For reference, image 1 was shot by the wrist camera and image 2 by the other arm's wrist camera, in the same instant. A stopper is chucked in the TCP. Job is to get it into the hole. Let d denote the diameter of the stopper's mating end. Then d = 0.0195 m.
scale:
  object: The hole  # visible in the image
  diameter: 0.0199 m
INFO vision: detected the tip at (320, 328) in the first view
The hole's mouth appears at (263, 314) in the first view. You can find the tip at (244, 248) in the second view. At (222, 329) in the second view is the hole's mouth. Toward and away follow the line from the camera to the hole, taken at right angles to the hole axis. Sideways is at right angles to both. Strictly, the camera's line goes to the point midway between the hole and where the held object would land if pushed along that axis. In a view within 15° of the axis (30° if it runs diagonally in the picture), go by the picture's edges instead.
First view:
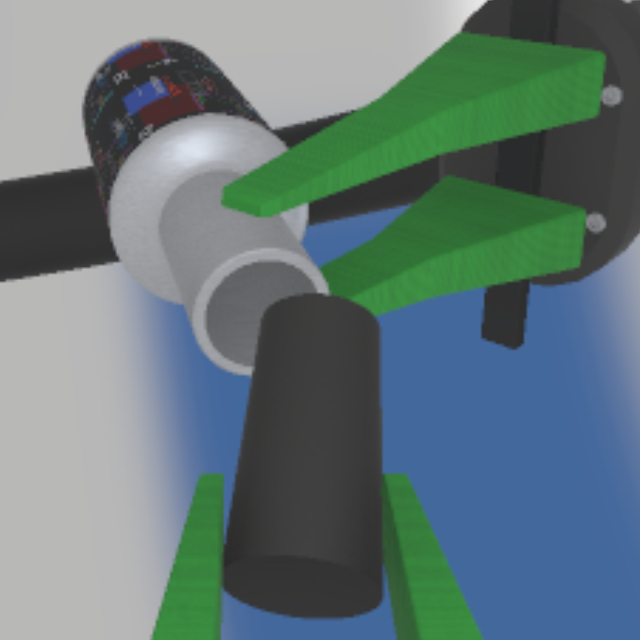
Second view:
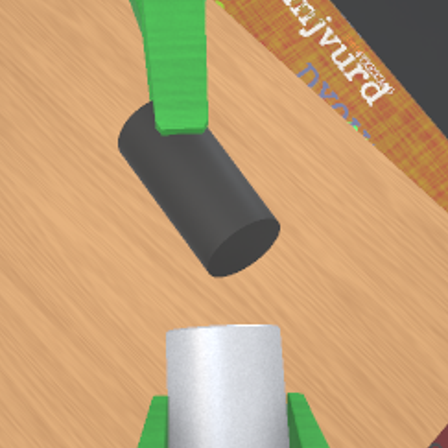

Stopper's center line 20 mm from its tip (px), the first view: (311, 449)
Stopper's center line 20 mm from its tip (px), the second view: (196, 183)
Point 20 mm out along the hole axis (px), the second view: (217, 236)
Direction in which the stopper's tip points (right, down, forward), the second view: [0.50, 0.69, -0.52]
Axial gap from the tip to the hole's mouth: 0.0160 m
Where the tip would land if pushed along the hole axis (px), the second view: (249, 326)
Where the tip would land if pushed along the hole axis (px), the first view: (292, 283)
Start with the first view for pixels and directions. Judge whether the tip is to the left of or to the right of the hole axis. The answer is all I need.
Right
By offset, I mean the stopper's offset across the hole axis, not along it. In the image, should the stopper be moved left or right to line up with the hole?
Left
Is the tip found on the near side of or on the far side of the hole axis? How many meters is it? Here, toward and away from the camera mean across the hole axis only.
0.0024 m to the near side
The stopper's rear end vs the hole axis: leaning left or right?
Left
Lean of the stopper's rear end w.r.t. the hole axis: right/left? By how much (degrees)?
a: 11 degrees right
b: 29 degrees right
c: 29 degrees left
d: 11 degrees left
c
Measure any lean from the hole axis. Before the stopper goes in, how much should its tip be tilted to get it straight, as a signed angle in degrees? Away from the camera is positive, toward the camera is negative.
+18°
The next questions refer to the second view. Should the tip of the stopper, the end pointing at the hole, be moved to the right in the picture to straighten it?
No
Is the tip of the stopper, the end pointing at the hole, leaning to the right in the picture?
Yes
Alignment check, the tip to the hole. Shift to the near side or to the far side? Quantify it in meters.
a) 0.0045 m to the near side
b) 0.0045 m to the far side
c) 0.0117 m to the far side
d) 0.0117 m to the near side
b
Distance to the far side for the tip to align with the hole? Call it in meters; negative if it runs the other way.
0.0045
